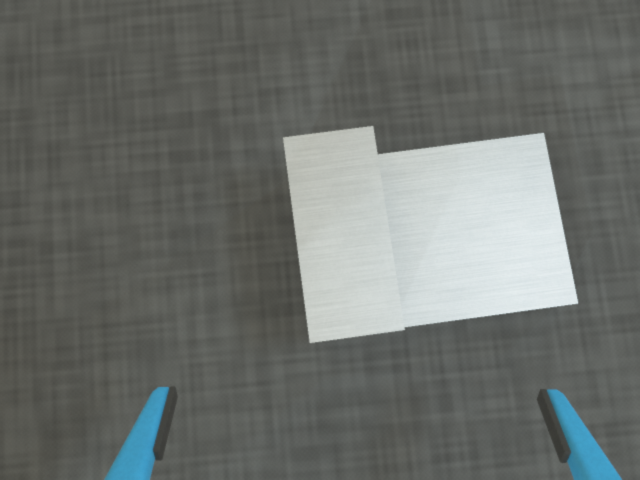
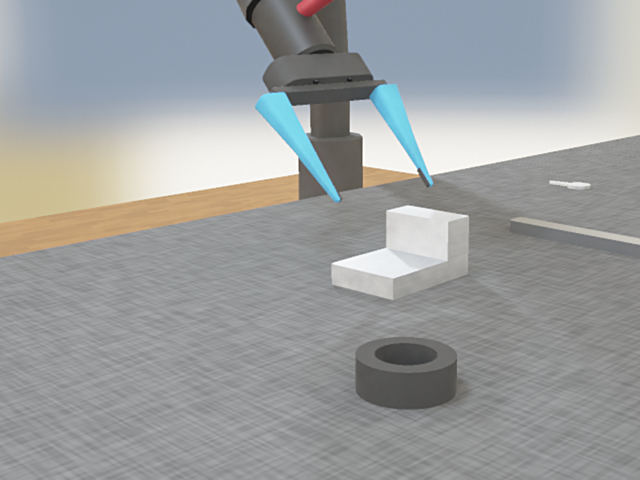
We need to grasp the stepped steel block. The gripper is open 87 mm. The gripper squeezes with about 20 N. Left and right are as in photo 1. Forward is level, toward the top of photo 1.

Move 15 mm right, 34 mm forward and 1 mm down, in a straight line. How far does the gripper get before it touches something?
All the way
